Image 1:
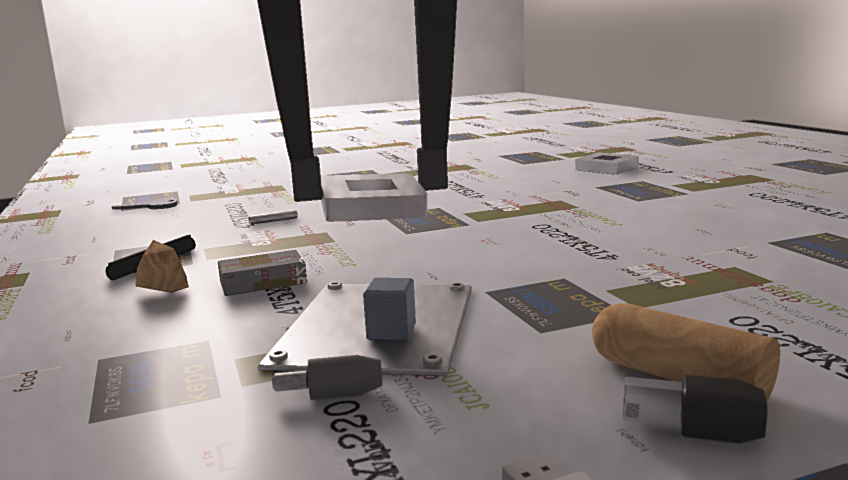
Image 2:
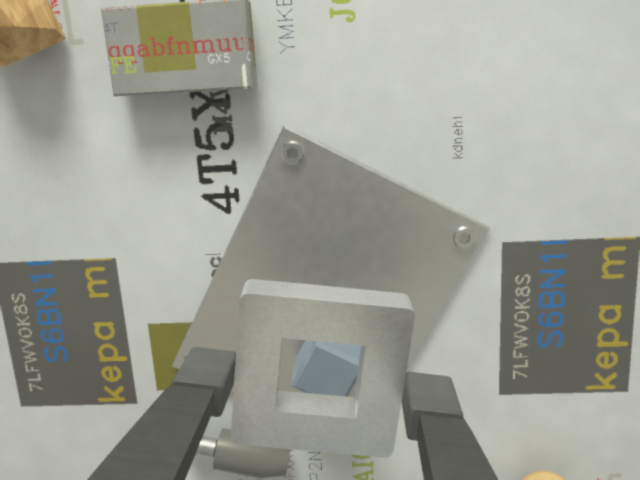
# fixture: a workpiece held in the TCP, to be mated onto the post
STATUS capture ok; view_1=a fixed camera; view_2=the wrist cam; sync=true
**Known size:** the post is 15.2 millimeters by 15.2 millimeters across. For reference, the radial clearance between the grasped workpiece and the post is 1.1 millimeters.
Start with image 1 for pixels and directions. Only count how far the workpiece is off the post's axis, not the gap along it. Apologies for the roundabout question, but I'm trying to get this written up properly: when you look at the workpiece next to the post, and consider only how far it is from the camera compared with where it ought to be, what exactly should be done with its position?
Move it closer to the camera
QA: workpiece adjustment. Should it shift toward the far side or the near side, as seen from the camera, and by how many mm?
Near side, 16.3 mm
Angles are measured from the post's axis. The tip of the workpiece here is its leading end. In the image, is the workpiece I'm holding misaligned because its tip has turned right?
No
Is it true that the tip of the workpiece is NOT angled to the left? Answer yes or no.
no
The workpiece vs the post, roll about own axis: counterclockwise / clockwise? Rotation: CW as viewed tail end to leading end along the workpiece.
Counterclockwise
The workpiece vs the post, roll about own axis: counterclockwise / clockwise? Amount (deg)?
Counterclockwise, 20 deg
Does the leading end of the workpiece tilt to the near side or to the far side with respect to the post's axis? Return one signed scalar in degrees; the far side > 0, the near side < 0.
+2
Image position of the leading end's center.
(371, 207)
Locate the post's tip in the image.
(388, 283)
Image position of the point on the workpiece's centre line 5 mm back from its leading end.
(371, 193)
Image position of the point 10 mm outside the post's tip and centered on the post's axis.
(387, 256)
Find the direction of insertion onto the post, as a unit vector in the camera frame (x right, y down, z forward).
[0.05, 0.96, 0.28]
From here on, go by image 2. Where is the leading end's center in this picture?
(319, 359)
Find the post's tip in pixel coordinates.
(327, 376)
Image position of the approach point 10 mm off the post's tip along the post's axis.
(326, 395)
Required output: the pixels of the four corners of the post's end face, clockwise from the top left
(316, 346), (360, 367), (338, 406), (295, 386)
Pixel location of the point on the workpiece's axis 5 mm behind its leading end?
(319, 371)
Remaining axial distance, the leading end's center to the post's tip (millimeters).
24.4 mm
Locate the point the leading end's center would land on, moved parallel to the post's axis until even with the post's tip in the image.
(324, 317)
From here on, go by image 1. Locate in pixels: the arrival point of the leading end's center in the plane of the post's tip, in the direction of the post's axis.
(375, 270)
